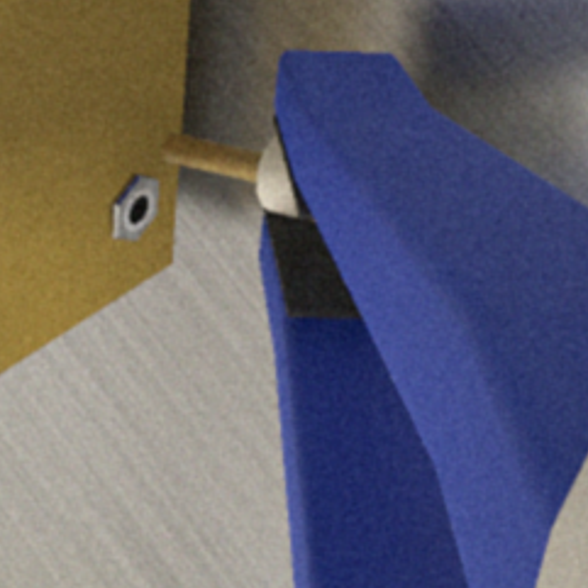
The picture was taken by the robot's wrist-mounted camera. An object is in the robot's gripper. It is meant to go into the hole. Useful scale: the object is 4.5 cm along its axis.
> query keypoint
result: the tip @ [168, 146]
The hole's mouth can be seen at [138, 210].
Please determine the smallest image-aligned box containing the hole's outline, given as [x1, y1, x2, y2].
[128, 195, 148, 224]
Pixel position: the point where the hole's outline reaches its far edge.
[146, 213]
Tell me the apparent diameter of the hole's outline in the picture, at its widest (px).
32 px
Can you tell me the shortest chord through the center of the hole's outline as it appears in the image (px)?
17 px
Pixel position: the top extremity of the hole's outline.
[145, 195]
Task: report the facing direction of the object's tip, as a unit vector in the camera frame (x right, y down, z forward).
[-0.75, -0.19, 0.64]
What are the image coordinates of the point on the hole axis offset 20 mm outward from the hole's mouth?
[258, 266]
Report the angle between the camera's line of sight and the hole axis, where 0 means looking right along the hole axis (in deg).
58°
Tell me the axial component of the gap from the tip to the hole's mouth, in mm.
2 mm
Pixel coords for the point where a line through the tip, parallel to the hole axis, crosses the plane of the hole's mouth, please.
[159, 142]
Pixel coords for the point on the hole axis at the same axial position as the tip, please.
[147, 214]
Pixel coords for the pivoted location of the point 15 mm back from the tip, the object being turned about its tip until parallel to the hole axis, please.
[260, 185]
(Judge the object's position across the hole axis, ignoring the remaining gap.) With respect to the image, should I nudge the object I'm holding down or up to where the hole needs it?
down
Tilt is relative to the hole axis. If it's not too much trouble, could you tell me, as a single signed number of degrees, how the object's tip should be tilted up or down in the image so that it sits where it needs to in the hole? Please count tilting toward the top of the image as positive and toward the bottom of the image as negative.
+8°
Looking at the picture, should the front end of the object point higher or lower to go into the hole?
higher
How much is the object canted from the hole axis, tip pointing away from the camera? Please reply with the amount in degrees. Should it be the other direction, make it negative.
6
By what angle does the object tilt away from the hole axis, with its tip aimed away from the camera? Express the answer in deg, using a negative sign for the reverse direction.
6
